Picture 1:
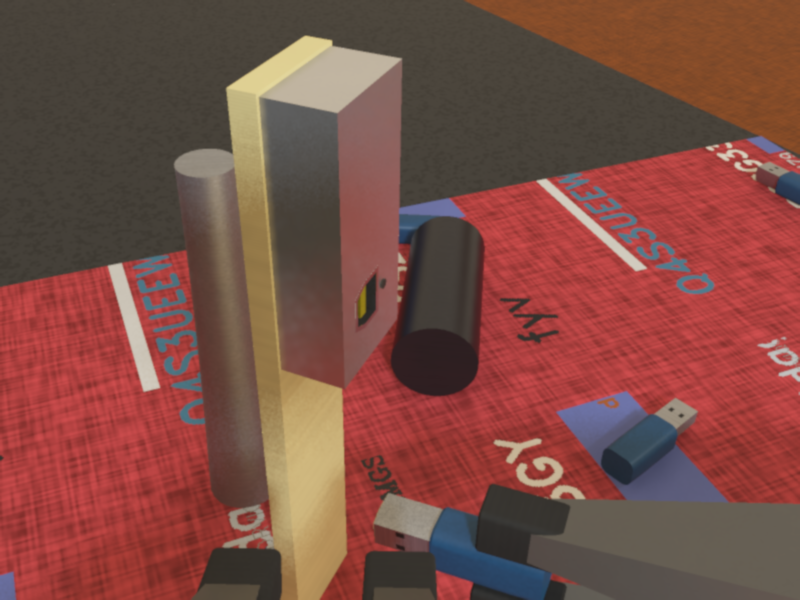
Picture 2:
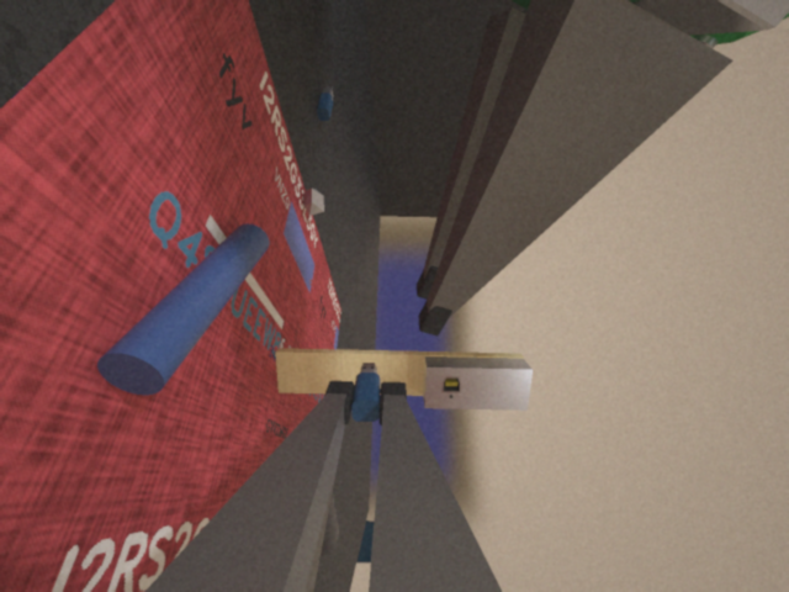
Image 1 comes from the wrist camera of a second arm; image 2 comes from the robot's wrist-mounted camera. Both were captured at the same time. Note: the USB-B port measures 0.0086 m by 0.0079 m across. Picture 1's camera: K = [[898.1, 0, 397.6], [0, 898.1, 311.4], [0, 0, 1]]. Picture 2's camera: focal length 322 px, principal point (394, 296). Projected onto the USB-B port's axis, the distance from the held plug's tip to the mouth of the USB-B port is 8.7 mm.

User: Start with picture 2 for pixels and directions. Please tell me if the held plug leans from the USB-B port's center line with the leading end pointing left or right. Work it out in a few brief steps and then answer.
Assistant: Leading end at (368, 369)
30 mm back along its center line: (366, 405)
If it were straight, that would be at (362, 404)
The difference has a component of 3.6 px right
At about 2.51 px/mm, that's 3.6 / 2.51 = 1.4 mm
Its back end leans asin(1.4 / 30) = 3° that way, so its leading end points left
=> Left

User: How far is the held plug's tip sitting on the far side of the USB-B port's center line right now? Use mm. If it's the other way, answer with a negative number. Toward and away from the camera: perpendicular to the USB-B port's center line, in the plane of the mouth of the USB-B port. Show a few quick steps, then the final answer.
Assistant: Picture 2: leading end at (368, 369), USB-B port at (451, 384)
Picture 1: leading end at (381, 519), USB-B port at (366, 302)
Let g be the gap along the axis, d the offset away from picture 2's camera, and s the offset to the right in picture 2
s ≈ -40.9 mm
In picture 2 it looks -17.8 mm out along the axis: 0.51 g + 0.84 d + 0.2 s = -17.8
In picture 1 it looks 14.2 mm out along the axis: 0.94 g + 0.24 d - 0.25 s = 14.2
Solving: g = 8.5 mm, d = -16.6 mm
=> -16.6

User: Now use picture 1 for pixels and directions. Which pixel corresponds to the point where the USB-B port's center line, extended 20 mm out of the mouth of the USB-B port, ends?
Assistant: (469, 330)

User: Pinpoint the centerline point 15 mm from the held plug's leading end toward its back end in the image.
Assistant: (452, 541)

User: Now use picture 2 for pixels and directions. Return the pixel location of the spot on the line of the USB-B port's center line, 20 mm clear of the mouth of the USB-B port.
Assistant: (458, 406)

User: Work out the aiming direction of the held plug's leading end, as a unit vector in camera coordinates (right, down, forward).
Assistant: [-0.04, -0.25, 0.97]

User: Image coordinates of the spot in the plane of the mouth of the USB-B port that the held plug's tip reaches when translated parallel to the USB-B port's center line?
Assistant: (370, 361)

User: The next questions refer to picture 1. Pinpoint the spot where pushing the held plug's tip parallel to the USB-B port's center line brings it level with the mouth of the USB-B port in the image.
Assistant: (341, 505)
